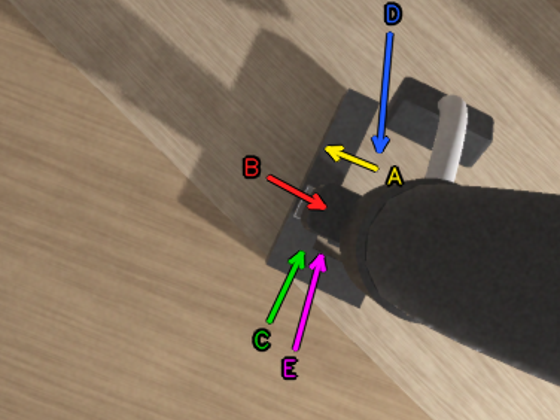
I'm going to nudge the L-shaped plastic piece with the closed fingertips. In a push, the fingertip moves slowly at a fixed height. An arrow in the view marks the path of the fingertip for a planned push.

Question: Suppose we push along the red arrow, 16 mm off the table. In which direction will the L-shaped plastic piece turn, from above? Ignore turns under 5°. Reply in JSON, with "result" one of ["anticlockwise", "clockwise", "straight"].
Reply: {"result": "straight"}
